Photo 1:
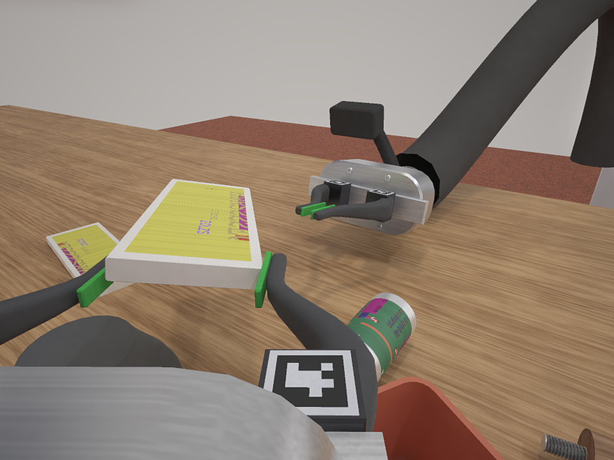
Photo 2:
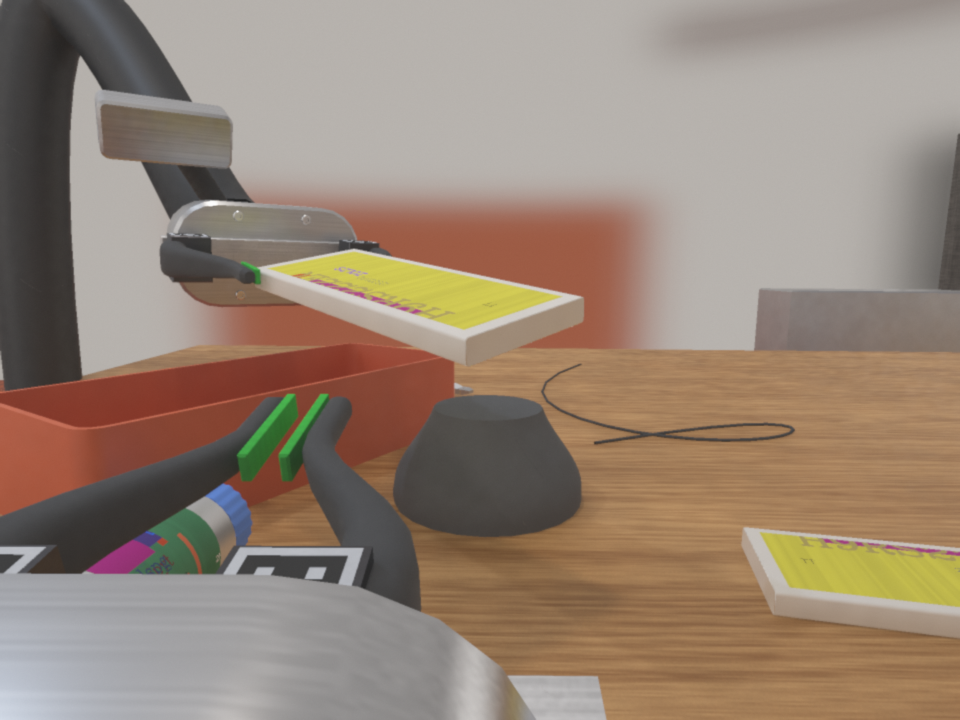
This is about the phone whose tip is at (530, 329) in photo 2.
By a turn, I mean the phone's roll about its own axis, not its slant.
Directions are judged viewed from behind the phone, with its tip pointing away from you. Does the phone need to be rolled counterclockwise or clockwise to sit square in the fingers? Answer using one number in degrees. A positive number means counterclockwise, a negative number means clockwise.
10
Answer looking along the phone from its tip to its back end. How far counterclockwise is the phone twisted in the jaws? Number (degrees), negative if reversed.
10
